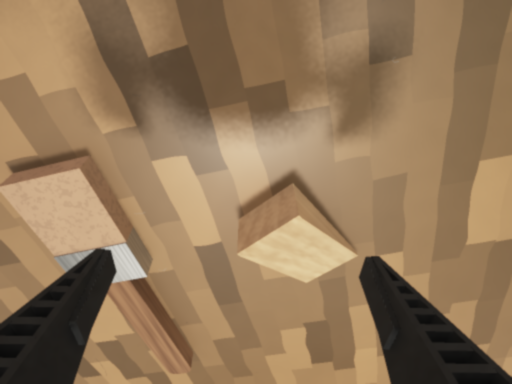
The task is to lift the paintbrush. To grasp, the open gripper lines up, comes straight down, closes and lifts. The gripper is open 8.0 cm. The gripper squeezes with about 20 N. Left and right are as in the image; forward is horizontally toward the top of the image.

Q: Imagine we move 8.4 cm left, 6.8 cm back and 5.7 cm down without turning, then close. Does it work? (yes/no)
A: yes

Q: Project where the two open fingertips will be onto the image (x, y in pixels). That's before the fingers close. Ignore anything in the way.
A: (30, 271) and (170, 275)
